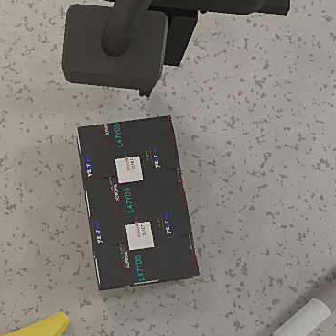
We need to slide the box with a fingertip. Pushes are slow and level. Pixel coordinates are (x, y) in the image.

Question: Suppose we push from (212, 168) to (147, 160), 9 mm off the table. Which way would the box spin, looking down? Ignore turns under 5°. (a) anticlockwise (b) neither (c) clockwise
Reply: a
